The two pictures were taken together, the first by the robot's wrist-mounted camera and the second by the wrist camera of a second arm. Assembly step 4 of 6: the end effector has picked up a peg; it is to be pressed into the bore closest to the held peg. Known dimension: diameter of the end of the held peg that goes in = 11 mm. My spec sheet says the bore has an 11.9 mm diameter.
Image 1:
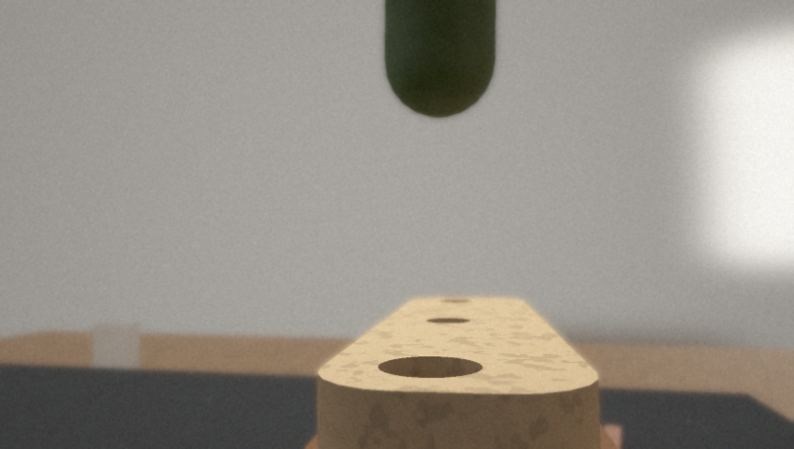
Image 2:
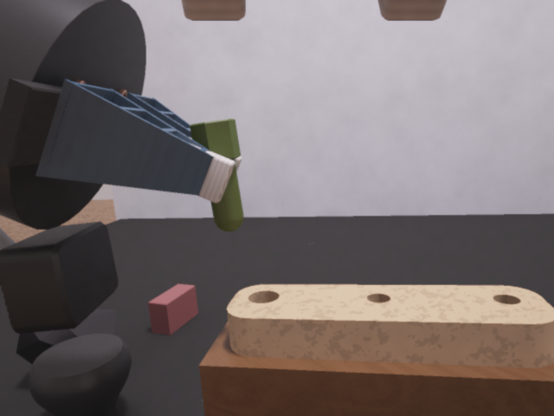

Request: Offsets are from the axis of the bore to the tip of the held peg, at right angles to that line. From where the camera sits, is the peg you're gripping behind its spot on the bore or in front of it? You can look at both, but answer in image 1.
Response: In front
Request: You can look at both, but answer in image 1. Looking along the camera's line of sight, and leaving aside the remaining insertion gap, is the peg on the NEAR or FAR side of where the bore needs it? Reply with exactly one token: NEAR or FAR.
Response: NEAR
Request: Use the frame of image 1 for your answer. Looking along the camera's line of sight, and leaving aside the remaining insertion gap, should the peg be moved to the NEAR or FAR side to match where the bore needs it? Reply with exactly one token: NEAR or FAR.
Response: FAR
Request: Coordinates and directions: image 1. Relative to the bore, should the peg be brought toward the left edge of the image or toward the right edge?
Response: It should be brought toward the left edge.
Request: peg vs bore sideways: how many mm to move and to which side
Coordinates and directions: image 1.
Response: 1.3 mm, left
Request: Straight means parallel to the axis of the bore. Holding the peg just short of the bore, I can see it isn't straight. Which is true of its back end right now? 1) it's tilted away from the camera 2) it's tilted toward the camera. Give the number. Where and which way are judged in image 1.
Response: 2
